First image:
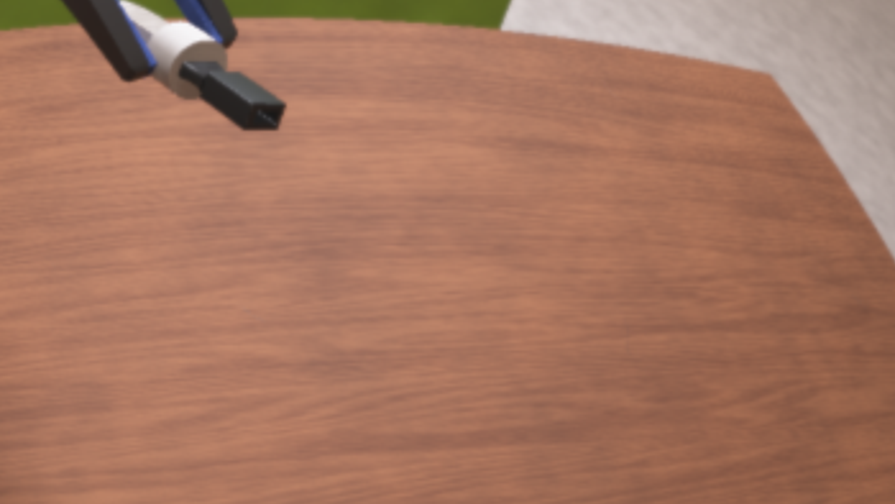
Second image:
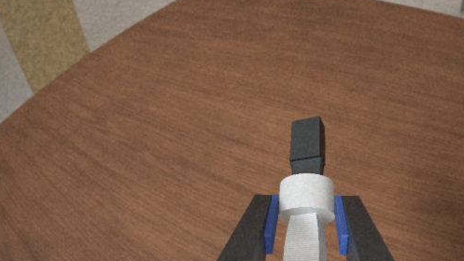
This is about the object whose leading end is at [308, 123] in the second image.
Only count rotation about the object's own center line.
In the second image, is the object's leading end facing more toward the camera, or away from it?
away
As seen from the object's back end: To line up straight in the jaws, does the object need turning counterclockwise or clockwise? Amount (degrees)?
clockwise, 19°
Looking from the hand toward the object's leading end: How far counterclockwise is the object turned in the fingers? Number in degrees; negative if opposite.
+19
